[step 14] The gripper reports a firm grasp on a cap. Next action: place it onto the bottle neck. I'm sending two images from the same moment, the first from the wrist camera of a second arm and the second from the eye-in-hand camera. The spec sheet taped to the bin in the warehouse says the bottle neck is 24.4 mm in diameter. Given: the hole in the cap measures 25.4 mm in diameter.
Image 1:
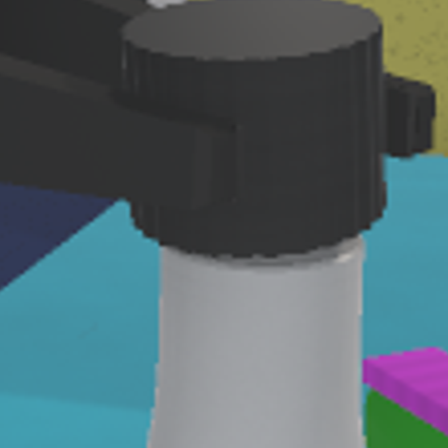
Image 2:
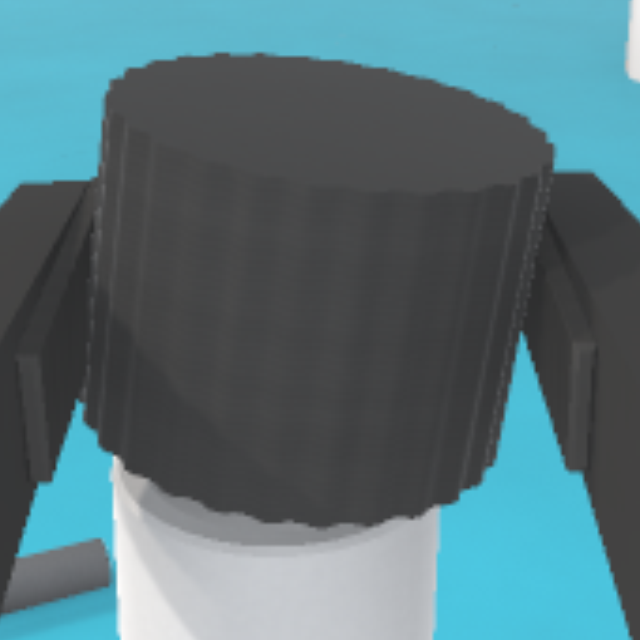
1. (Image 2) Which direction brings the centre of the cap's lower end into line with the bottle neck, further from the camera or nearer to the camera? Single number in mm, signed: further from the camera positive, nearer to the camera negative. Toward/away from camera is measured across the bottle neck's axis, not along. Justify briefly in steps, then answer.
Image 2: leading end at [291, 407], bottle neck at [277, 452]
Image 1: leading end at [258, 206], bottle neck at [263, 235]
Let g be the gap along the axis, d the offset away from image 2's camera, and s the offset to the right in image 2
s ≈ 1.0 mm
In image 2 it looks 3.2 mm out along the axis: 0.85 g + 0.52 d = 3.2
In image 1 it looks -0.7 mm across the axis (right is positive): 0.78 d - 0.62 s = -0.7
Solving: g = 3.8 mm, d = -0.1 mm
=> 0.1
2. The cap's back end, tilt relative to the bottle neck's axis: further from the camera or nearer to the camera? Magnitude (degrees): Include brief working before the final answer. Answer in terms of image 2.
If it were straight, the cap would be seen about 60° from end-on
It's seen about 62° from end-on
Its back end leans 62 - 60 = 2° further from the camera, so its leading end points nearer to the camera
=> further, 2 deg
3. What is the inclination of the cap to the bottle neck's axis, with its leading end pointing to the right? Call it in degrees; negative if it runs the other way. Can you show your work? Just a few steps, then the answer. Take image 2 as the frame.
Leading end at [291, 407]
20 mm back along its center line: [327, 150]
If it were straight, that would be at [292, 150]
The difference has a component of 35.1 px to the right
At about 14.59 px/mm, that's 35.1 / 14.59 = 2.4 mm
Its back end leans asin(2.4 / 20) = 7° that way, so its leading end points to the left
=> -7
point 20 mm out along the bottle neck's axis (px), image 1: [268, 72]
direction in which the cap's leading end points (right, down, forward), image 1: [0.02, 0.99, 0.16]
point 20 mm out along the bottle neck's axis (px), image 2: [277, 201]
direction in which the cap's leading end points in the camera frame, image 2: [-0.13, 0.94, 0.32]
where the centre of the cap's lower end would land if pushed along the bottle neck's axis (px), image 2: [291, 453]
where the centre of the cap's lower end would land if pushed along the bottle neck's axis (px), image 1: [257, 237]
